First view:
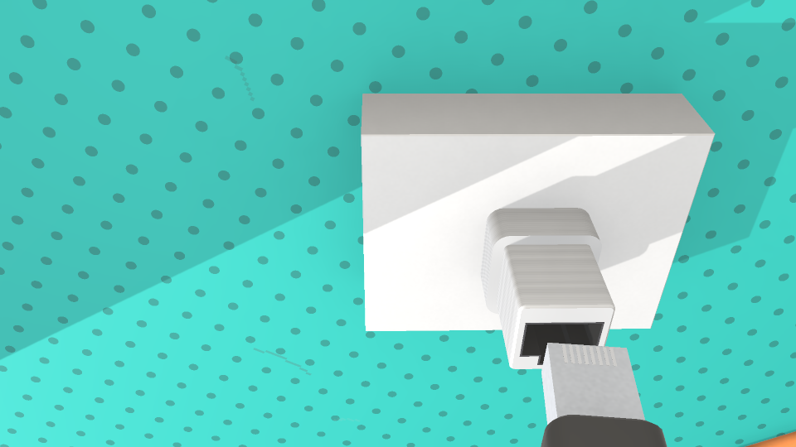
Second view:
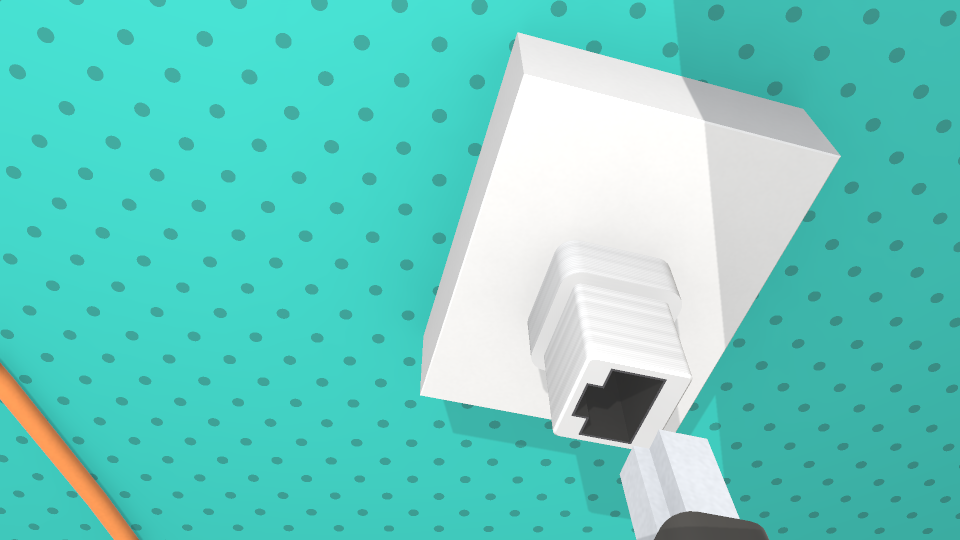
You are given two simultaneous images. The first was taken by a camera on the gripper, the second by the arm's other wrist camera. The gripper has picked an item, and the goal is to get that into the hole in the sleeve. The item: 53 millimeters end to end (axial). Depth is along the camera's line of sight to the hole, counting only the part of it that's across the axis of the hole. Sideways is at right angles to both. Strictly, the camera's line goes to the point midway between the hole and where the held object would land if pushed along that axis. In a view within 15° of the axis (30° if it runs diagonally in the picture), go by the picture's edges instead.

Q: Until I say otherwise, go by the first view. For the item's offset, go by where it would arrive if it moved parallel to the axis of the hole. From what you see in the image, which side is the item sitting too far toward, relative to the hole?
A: The right
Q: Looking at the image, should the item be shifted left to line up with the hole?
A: Yes
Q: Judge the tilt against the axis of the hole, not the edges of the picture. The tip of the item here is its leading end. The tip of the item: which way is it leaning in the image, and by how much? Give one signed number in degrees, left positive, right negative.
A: -6°
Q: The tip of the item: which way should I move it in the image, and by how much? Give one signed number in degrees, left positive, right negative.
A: 6°
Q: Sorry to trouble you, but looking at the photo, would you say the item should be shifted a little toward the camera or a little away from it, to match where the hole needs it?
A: away
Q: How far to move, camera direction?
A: 4.4 mm away from the camera.
